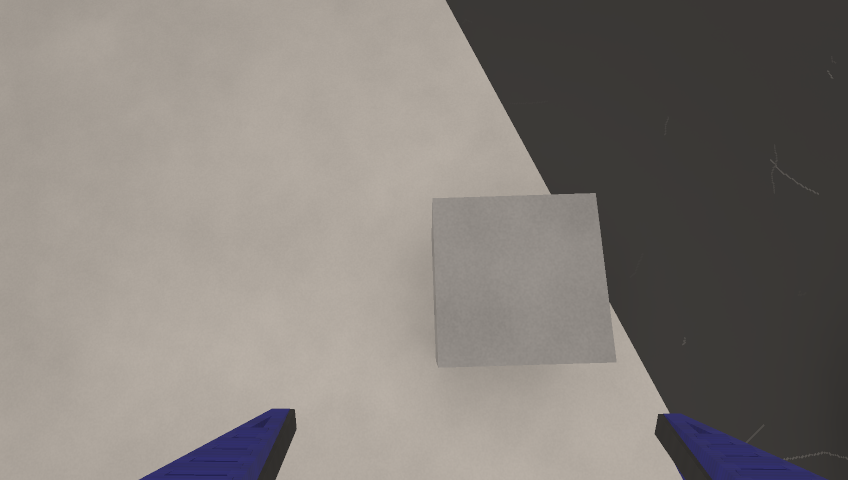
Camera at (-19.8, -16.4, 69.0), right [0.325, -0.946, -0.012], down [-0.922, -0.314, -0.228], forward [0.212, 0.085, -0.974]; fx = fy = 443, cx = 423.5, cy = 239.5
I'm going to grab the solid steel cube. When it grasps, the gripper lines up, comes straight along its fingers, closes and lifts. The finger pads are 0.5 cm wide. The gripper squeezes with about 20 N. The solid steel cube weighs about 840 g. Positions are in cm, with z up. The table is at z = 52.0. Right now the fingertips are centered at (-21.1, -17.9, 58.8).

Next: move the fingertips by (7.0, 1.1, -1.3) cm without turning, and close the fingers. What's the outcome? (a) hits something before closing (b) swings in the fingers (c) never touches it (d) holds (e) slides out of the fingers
c

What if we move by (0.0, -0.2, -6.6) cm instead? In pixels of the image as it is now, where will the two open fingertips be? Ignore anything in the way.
(354, 391) and (570, 393)

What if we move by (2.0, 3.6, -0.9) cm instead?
(206, 283) and (513, 286)
